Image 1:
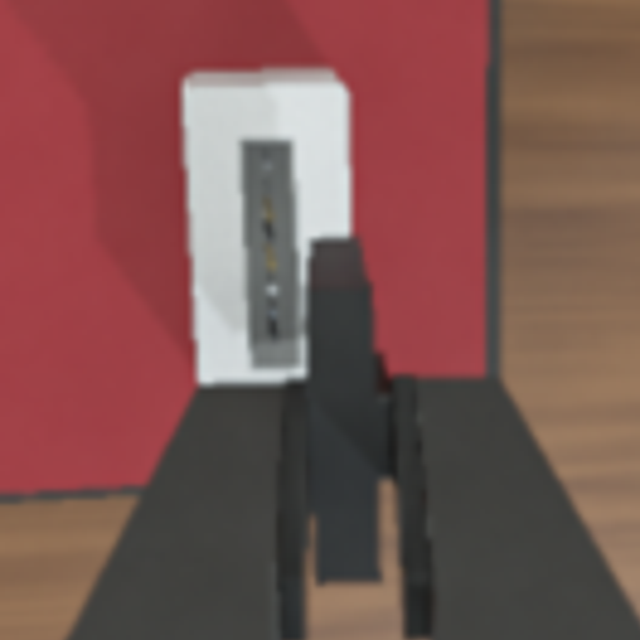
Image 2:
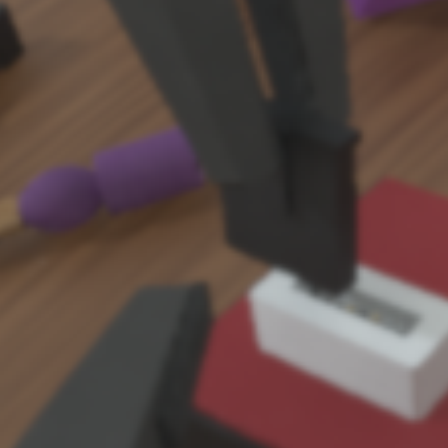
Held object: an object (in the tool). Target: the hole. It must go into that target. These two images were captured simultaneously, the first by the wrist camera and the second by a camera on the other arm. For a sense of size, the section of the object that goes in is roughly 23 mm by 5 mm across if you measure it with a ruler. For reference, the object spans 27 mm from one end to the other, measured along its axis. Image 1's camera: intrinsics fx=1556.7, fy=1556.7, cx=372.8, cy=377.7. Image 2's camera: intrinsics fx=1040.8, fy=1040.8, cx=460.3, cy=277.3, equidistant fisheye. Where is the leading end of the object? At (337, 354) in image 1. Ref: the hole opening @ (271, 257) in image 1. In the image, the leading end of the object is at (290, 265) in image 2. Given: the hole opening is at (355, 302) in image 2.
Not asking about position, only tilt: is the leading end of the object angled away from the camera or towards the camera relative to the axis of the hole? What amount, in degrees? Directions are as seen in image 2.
1° towards
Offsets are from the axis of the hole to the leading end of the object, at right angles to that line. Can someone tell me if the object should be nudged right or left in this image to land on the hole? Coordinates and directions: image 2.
It should be nudged right.
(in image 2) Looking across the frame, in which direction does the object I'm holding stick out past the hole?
To the left.
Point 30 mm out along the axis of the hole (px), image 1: (287, 342)
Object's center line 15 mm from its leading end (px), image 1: (340, 397)
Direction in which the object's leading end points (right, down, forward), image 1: [-0.04, -0.27, 0.96]
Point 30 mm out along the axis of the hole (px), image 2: (338, 143)
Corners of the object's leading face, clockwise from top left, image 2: (225, 248), (246, 233), (358, 284), (338, 300)
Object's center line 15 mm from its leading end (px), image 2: (285, 184)
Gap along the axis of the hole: 8 mm
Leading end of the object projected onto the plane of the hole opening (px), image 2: (296, 305)
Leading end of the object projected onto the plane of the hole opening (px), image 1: (331, 330)
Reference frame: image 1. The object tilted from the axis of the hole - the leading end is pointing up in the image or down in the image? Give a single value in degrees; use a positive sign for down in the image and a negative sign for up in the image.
+2
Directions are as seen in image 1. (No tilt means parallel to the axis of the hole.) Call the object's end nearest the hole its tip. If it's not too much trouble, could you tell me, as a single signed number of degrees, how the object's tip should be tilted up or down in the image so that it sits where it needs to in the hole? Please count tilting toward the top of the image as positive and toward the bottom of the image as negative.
+2°
